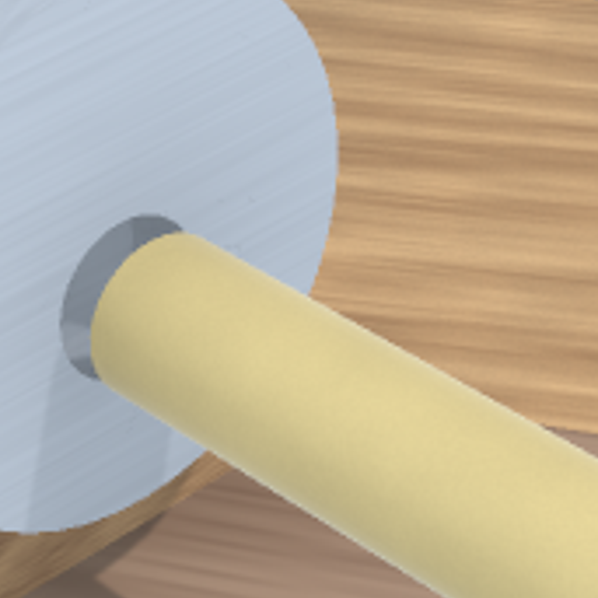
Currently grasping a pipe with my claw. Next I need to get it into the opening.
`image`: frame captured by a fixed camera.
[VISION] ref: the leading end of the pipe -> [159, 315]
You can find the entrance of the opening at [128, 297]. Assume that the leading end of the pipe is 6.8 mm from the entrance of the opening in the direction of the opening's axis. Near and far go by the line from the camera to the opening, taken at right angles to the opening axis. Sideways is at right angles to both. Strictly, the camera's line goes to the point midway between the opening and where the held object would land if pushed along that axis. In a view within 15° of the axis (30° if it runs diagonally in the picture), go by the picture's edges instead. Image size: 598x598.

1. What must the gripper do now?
It's lined up and straight, so guide it straight in.
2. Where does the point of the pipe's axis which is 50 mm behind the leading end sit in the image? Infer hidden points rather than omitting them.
[398, 455]
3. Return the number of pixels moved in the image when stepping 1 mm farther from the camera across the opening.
4.6
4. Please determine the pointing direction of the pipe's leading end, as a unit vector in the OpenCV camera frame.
[-0.69, -0.33, 0.65]
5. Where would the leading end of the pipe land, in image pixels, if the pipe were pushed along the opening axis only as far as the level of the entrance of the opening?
[128, 298]
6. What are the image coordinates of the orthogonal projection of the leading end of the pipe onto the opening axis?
[159, 314]
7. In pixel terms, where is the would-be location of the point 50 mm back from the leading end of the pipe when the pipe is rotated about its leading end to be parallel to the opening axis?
[408, 450]
